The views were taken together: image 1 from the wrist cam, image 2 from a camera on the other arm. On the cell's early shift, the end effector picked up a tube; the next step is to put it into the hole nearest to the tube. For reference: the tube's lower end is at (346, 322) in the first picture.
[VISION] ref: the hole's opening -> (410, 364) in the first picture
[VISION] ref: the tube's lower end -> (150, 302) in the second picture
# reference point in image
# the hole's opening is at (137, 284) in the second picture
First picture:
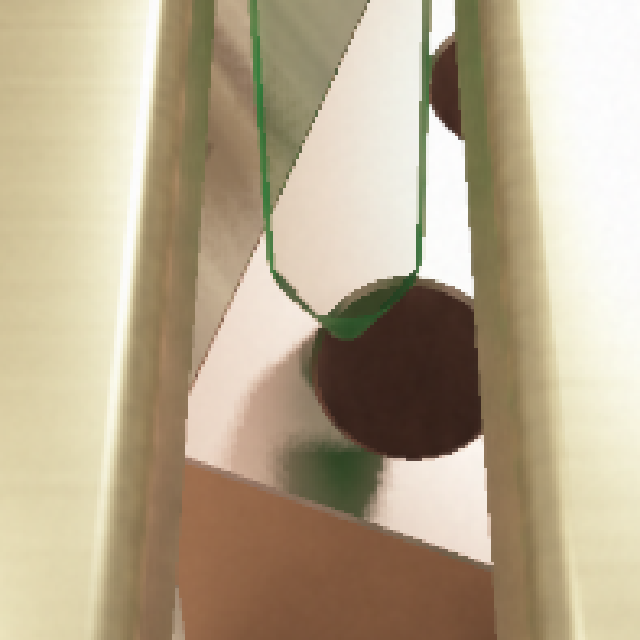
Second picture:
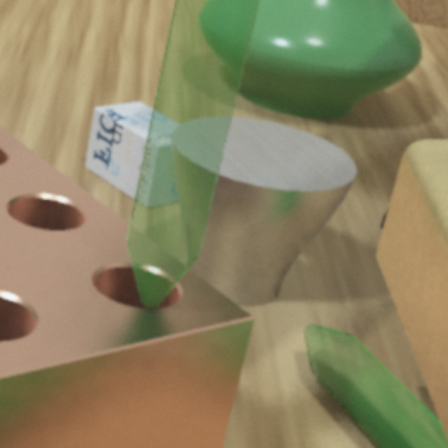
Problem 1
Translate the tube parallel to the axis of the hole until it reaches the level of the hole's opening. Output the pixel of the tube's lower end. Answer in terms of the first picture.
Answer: (346, 323)
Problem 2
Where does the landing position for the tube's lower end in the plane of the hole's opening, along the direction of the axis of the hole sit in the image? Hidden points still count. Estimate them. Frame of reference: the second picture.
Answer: (150, 303)
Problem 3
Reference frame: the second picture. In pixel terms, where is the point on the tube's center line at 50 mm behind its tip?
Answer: (208, 38)
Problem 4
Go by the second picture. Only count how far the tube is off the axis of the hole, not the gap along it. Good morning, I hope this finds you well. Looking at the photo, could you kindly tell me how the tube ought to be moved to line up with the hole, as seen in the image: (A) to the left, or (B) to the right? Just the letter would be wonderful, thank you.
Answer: A
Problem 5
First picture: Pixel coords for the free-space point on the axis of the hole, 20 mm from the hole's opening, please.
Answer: (415, 227)
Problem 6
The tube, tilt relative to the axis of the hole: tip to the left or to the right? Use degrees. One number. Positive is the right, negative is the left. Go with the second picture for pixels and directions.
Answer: -0.8
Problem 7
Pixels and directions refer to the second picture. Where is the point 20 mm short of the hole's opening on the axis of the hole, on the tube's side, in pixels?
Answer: (156, 188)
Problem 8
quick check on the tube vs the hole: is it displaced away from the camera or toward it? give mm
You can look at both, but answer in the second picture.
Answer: toward the camera, 5.9 mm
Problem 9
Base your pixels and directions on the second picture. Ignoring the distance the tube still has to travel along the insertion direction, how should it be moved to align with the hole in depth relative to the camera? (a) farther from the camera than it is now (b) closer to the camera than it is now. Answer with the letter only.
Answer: a
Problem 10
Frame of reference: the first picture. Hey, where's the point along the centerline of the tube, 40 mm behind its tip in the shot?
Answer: (340, 26)
